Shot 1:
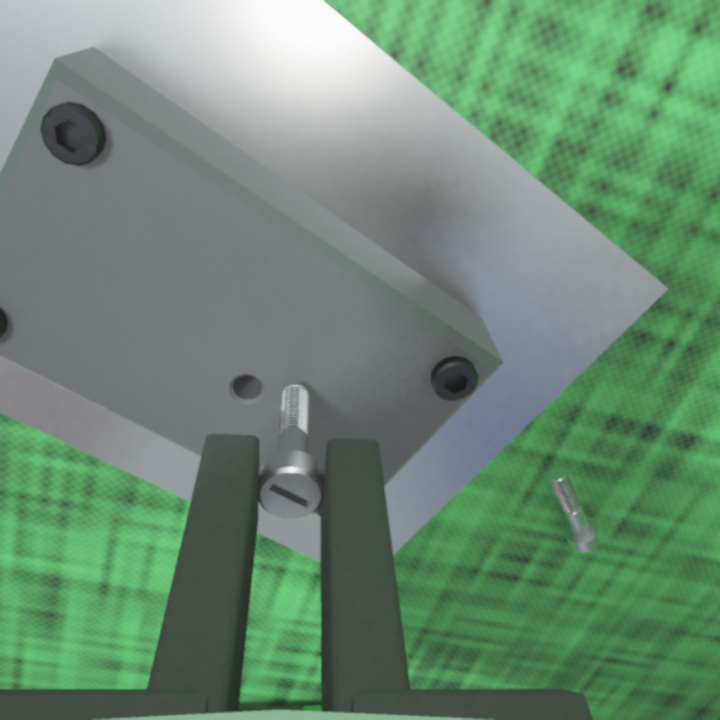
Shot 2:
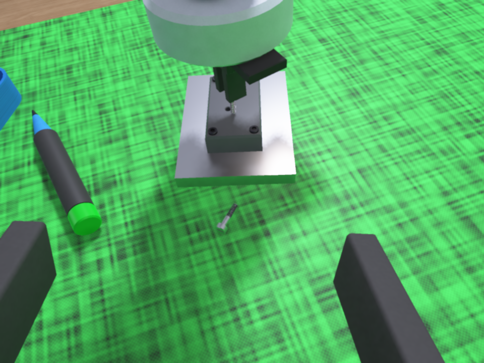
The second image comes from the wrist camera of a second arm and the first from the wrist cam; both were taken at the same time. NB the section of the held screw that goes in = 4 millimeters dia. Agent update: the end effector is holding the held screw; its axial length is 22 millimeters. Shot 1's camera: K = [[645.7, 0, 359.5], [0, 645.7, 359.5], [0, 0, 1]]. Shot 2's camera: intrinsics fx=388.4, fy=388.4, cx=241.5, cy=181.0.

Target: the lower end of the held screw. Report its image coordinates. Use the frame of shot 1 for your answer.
(295, 395)

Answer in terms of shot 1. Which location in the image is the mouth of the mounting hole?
(247, 389)

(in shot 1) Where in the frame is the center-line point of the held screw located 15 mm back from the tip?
(292, 459)

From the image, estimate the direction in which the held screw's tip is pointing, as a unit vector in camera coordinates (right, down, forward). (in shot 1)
[-0.06, -0.47, 0.88]

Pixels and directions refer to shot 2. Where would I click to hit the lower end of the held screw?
(233, 112)

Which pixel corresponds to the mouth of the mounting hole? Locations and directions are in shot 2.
(227, 108)

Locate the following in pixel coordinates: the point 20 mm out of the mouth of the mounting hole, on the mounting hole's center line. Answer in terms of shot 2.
(225, 87)

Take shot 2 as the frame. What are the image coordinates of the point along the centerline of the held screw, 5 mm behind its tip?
(232, 106)

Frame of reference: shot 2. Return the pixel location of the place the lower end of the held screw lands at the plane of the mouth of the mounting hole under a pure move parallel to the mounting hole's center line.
(233, 113)

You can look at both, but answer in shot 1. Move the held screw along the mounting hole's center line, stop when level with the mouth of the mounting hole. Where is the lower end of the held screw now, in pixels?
(295, 388)

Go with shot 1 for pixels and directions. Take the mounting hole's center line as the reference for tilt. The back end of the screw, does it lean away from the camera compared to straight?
No

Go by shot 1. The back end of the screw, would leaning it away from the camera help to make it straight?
Yes

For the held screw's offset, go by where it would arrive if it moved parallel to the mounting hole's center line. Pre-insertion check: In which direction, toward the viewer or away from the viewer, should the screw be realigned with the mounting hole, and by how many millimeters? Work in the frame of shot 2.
Away from the viewer, 6.1 mm

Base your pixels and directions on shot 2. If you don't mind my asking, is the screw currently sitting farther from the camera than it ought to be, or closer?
closer
